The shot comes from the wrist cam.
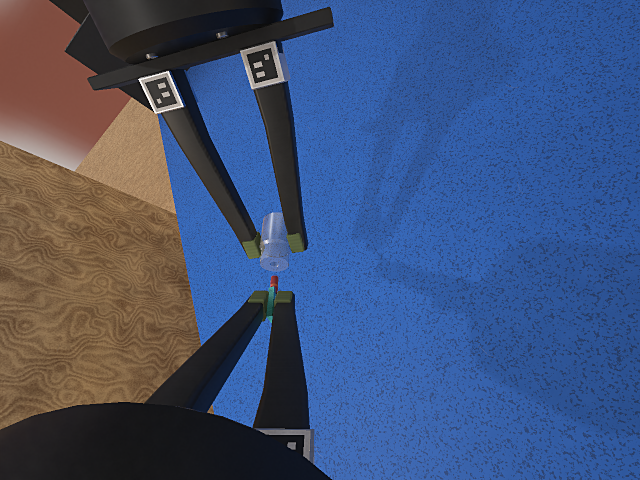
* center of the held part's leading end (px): (274, 277)
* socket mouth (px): (274, 264)
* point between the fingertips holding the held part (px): (273, 300)
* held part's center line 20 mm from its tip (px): (272, 303)

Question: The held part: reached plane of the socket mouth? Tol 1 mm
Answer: no
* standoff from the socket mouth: 8.6 mm
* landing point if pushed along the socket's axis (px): (275, 266)
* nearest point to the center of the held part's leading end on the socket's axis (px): (273, 275)

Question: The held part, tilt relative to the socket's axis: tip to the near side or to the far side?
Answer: far side

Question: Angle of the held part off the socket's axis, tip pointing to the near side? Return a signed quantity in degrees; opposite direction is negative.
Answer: -9
